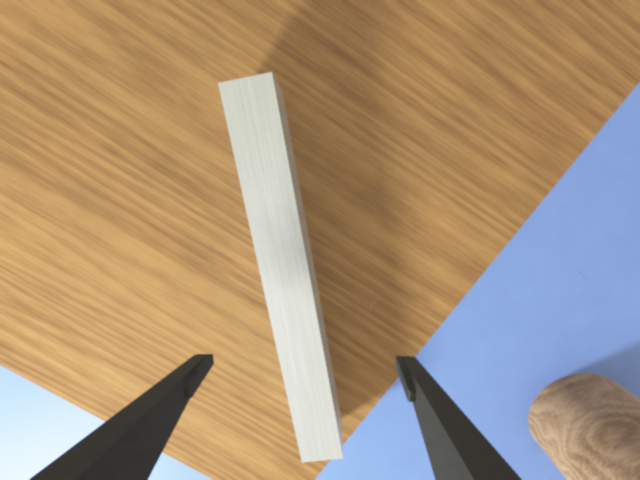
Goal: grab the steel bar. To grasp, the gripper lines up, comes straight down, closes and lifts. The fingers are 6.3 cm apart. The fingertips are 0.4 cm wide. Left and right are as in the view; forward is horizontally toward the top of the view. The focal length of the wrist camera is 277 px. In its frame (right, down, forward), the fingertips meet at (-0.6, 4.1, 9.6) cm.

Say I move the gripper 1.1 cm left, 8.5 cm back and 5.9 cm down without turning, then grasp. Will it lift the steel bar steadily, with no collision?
No
